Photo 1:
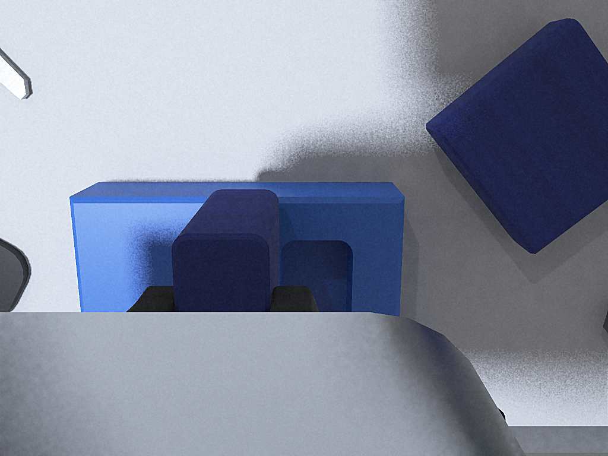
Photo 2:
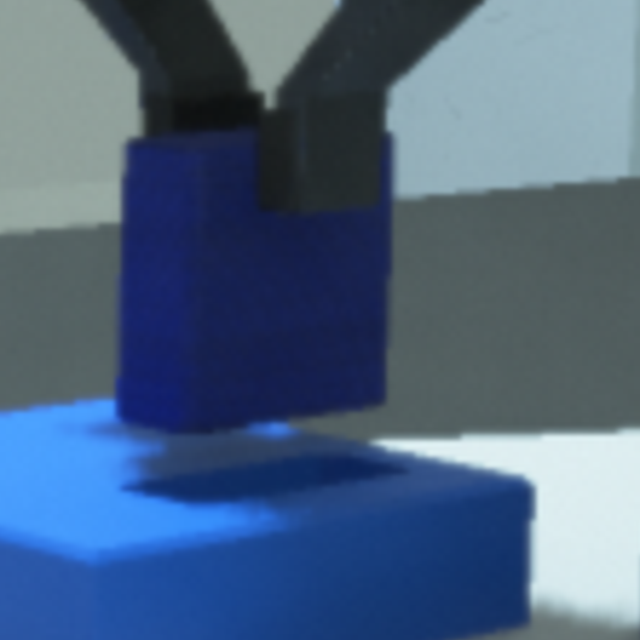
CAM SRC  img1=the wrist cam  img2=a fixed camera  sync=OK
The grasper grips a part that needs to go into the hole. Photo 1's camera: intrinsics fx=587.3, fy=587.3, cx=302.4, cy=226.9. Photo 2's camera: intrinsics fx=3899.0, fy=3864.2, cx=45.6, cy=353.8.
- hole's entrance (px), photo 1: (316, 324)
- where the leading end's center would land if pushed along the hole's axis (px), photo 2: (251, 448)
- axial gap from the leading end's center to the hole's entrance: 5.4 mm
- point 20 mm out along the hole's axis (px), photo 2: (271, 345)
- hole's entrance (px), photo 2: (266, 478)
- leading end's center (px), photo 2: (252, 413)
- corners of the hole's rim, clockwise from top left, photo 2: (107, 486), (329, 451), (421, 470), (199, 508)
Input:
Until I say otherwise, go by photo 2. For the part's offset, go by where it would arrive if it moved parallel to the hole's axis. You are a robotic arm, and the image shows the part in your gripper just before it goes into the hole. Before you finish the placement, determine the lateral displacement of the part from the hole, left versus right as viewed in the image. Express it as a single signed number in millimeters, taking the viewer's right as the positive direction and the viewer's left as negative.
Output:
-2.5 mm
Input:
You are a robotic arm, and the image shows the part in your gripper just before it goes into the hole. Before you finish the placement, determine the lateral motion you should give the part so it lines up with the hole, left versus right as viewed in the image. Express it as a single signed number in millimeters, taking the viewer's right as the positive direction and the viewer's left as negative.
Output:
+2.5 mm
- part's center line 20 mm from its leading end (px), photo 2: (256, 285)
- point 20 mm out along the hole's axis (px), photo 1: (318, 359)
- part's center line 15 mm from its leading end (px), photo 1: (239, 299)
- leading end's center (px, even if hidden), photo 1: (245, 277)
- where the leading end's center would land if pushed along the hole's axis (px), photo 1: (247, 270)
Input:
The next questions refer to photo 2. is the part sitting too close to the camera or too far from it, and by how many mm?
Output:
too far from the camera, 23.4 mm
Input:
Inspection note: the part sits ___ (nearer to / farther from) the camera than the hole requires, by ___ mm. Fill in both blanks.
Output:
Farther from, 23.4 mm
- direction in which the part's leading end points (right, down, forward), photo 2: [-0.02, 0.99, 0.16]
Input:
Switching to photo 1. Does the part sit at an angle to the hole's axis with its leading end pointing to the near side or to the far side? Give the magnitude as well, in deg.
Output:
0°
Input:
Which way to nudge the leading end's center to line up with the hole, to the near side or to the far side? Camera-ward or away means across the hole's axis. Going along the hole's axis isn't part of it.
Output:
far side
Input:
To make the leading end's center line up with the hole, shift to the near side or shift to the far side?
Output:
far side
